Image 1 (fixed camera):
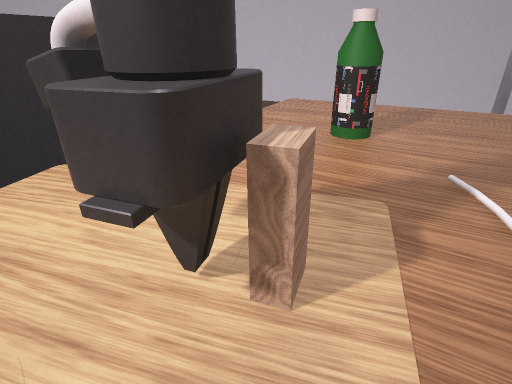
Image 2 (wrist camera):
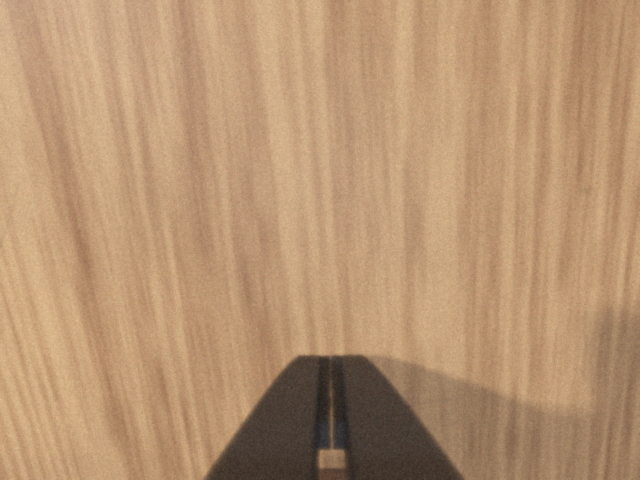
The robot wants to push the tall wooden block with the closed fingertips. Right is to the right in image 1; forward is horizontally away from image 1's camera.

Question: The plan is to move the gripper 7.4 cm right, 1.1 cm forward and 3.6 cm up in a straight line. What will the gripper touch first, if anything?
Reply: The tall wooden block
